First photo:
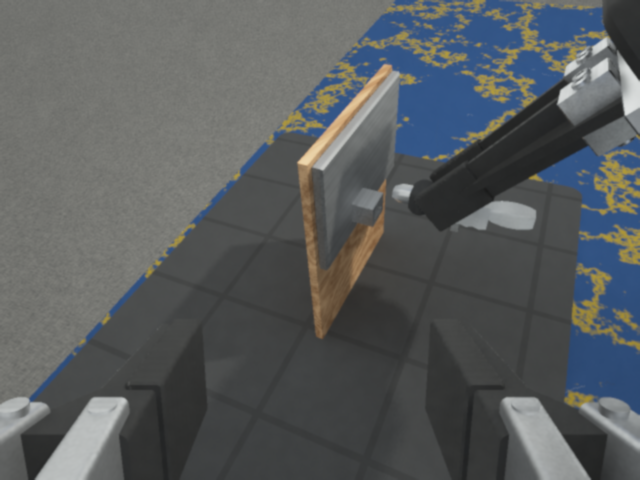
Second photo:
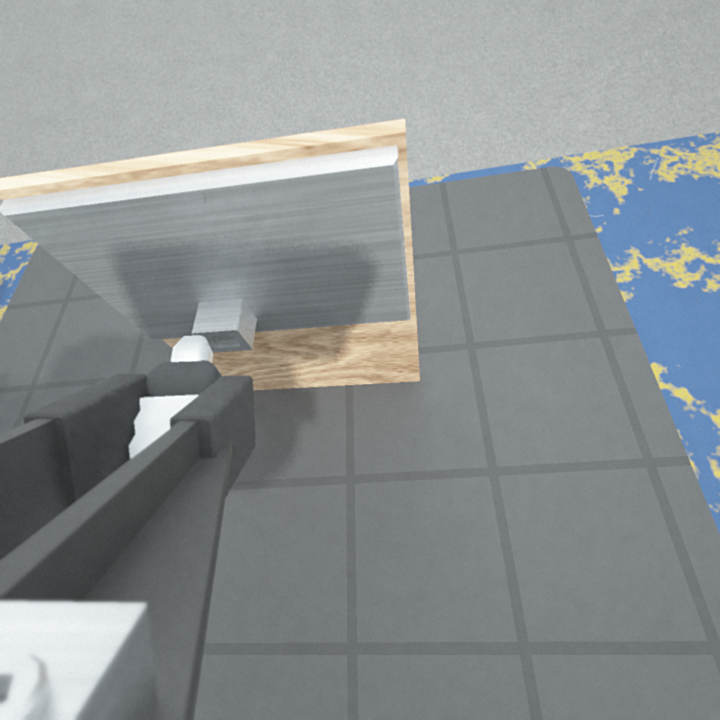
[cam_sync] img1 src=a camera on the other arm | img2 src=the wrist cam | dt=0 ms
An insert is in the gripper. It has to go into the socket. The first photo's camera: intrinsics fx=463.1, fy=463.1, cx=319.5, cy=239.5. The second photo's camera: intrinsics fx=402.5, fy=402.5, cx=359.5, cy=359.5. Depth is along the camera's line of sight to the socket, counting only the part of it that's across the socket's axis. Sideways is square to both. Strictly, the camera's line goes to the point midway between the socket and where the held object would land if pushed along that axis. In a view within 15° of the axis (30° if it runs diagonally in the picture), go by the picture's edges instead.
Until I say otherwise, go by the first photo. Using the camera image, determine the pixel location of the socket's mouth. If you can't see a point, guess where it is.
[378, 210]
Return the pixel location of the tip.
[393, 191]
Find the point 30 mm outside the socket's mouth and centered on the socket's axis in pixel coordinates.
[436, 225]
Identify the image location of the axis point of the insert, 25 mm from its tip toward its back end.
[446, 202]
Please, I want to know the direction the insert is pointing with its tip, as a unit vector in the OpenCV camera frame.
[-0.92, -0.23, 0.31]
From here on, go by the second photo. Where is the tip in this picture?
[195, 340]
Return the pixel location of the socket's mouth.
[222, 341]
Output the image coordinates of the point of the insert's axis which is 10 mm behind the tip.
[189, 373]
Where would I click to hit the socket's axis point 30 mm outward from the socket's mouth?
[204, 437]
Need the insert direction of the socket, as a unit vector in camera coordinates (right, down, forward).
[0.01, -0.88, 0.47]
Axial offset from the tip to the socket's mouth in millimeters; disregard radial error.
7 mm
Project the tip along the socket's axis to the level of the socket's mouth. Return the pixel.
[200, 316]
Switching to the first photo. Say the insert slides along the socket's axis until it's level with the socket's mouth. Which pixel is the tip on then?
[379, 187]
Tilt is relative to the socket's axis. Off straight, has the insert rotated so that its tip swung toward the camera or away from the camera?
Toward the camera
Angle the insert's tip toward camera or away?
away
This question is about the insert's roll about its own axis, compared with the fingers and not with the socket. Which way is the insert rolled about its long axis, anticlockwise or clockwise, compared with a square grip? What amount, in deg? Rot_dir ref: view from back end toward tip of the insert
0°
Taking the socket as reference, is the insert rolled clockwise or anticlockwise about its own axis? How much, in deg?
10° clockwise
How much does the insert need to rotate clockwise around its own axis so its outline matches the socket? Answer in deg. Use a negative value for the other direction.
-10
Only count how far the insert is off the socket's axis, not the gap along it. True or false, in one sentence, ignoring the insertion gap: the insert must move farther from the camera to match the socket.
True, it must move farther from the camera.
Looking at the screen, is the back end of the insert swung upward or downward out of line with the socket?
upward
